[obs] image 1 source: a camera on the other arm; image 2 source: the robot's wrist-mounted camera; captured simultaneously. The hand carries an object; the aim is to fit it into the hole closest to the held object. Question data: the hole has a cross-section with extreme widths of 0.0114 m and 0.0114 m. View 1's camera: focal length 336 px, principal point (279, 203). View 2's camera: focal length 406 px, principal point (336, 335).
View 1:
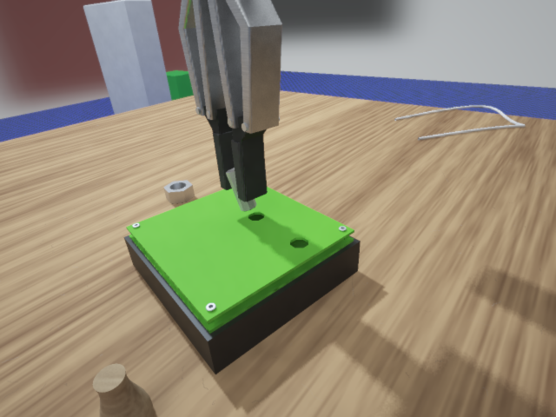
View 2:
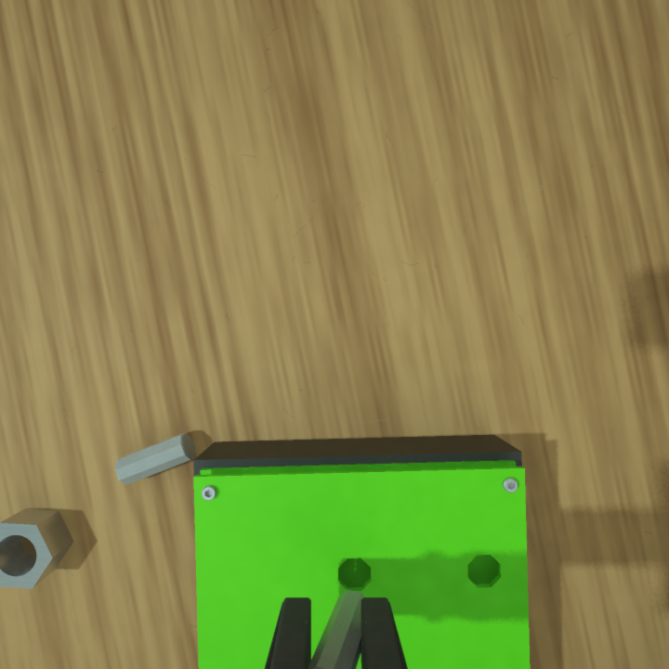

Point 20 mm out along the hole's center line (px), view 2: (357, 613)
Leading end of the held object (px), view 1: (249, 208)

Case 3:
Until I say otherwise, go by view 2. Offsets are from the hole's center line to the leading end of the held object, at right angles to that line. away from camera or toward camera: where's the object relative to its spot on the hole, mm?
away from camera, 5.1 mm

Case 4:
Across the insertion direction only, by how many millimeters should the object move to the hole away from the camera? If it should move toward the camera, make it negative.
-5.1 mm
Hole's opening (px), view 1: (256, 216)
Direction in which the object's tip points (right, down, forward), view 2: [0.31, -0.10, 0.94]
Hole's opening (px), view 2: (354, 574)

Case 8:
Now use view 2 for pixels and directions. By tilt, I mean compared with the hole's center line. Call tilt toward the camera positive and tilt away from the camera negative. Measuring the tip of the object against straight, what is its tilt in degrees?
+5°

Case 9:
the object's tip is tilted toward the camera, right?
yes
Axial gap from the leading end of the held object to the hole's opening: 8.7 mm

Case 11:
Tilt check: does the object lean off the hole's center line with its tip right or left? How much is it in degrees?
Right, 19 degrees

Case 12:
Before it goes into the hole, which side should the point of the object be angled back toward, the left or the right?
It should be angled back toward the left.
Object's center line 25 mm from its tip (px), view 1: (236, 175)
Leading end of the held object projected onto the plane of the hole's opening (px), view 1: (250, 218)
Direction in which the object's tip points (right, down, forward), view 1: [0.33, 0.90, 0.30]
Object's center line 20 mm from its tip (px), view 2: (336, 657)
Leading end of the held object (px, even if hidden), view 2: (355, 605)
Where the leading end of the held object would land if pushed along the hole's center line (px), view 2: (354, 589)
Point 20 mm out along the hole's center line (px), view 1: (253, 191)
